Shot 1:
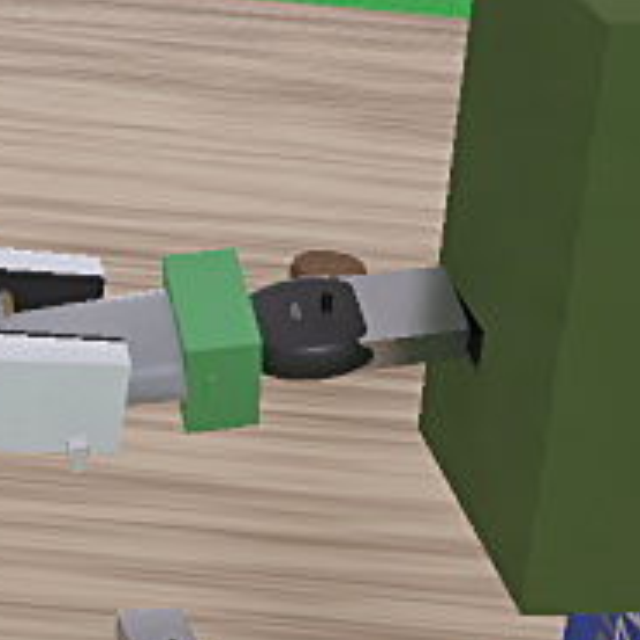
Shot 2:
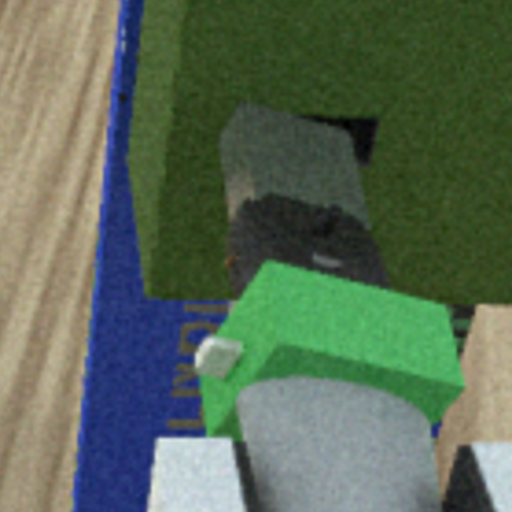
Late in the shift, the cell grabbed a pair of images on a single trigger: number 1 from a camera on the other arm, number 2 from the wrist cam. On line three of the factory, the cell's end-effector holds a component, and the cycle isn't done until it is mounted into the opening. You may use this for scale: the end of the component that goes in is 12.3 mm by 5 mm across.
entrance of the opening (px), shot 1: (466, 331)
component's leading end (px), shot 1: (455, 311)
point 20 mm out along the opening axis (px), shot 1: (313, 331)
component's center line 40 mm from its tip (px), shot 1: (147, 347)
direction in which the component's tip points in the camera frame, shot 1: [0.98, -0.10, 0.16]
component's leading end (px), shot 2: (283, 132)
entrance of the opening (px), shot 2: (310, 140)
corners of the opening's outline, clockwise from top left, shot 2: (252, 117), (377, 119), (367, 163), (245, 161)
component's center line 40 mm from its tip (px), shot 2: (339, 447)
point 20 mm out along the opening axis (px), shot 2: (344, 264)
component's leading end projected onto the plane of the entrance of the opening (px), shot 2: (282, 129)
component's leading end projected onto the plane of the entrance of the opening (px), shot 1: (460, 311)

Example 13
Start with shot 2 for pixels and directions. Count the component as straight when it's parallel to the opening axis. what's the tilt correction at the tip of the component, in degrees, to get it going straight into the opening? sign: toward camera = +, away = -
-7°

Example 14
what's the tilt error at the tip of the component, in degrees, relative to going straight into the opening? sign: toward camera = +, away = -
+7°

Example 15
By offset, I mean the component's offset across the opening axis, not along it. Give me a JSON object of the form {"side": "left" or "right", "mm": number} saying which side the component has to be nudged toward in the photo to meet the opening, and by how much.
{"side": "right", "mm": 2}

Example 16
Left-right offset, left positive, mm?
2 mm

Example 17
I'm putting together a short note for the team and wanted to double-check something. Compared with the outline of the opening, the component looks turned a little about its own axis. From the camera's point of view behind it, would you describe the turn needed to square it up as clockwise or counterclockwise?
Counterclockwise

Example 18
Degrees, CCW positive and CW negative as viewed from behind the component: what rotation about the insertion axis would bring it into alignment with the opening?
17°

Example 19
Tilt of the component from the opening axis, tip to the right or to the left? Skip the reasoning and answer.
right

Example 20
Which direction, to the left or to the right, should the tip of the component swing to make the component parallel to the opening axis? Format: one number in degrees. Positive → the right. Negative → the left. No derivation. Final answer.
-3

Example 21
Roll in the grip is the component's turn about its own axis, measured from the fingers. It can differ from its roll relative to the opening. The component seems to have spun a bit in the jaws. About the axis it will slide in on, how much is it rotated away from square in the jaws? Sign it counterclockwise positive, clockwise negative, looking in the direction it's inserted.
-17°

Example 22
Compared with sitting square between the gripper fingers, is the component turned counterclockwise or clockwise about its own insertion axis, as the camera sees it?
Clockwise

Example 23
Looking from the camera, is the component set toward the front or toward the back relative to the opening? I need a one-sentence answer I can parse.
It is set toward the front.

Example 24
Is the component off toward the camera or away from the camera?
toward the camera

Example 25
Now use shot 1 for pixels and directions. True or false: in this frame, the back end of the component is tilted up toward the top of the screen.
False

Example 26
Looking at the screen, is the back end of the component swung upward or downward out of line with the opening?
downward

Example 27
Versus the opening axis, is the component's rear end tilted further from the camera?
yes

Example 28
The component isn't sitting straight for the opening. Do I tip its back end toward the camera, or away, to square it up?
Toward
